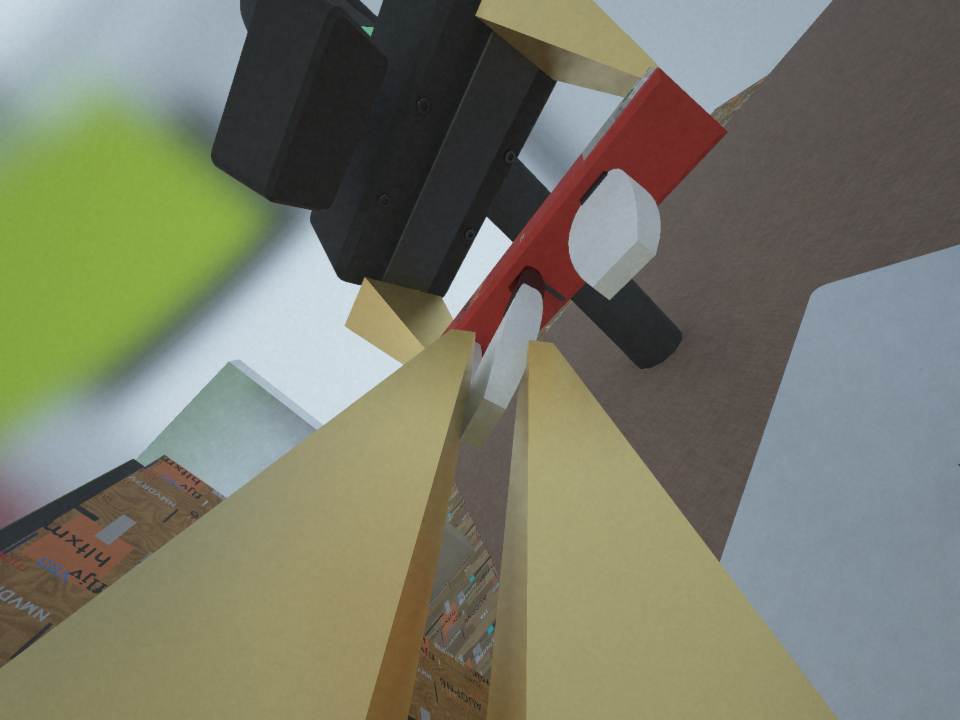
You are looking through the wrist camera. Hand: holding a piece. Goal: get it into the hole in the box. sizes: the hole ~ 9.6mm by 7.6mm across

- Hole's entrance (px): (524, 282)
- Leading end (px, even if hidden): (527, 287)
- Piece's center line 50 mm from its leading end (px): (489, 400)
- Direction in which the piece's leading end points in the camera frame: [0.21, -0.49, 0.84]
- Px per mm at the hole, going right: 3.8
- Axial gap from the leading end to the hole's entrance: 6.0 mm
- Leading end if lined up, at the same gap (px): (523, 292)
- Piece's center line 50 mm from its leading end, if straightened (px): (506, 420)
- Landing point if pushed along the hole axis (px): (528, 277)
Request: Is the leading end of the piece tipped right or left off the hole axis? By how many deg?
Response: Right, 4°
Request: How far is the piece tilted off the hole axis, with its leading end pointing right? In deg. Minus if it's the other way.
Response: 4
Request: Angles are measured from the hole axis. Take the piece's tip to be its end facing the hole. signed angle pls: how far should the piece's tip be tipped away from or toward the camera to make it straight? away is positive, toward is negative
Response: -4°
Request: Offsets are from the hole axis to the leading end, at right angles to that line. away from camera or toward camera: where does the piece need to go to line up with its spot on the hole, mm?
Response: away from camera, 1.5 mm
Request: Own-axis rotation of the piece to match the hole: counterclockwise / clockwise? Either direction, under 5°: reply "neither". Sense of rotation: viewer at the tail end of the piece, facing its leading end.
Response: Clockwise
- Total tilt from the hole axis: 5°
